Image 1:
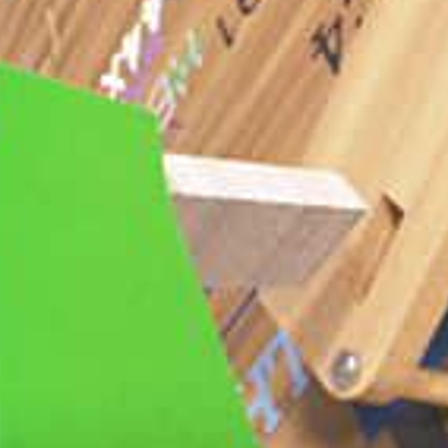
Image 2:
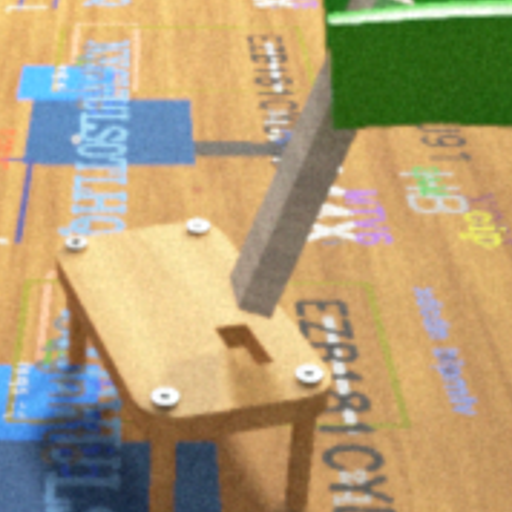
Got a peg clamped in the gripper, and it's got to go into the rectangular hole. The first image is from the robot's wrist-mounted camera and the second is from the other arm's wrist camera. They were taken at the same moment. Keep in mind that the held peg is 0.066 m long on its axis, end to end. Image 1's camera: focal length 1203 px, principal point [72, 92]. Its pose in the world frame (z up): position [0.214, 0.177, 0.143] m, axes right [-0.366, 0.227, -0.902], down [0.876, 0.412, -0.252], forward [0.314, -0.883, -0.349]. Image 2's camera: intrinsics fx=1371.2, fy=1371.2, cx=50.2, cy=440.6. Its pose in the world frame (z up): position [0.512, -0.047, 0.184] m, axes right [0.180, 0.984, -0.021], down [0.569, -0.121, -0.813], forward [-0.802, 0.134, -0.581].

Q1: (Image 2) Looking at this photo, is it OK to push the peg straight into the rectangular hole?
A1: Not yet. Swing the peg's back end 19.0 degrees left and 8.6 degrees toward the camera, pivoting on its tip. Twist it 15.5 degrees counterclockwise, as seen from its back end. Shift the peg 0.5 mm left and 1.6 mm toward the camera. Then slide it straight in.
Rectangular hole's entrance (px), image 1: [370, 249]
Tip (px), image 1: [321, 231]
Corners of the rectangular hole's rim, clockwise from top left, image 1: [381, 190], [406, 212], [359, 309], [337, 284]
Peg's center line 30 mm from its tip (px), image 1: [181, 222]
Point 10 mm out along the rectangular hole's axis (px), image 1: [316, 236]
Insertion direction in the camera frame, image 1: [0.90, 0.25, 0.35]
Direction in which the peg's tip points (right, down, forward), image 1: [0.75, 0.11, 0.65]
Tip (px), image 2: [249, 298]
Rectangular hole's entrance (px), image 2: [243, 344]
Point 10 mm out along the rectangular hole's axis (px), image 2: [246, 303]
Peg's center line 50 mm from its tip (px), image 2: [352, 69]
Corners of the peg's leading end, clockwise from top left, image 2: [228, 276], [260, 287], [270, 320], [237, 309]
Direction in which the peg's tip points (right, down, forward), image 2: [-0.32, 0.82, 0.47]
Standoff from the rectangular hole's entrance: 10.4 mm
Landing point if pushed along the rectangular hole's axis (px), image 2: [246, 340]
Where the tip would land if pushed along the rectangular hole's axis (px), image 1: [377, 245]
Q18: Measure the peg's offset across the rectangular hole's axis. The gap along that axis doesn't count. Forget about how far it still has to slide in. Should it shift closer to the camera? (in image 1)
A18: No
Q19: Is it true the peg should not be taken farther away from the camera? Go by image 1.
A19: No
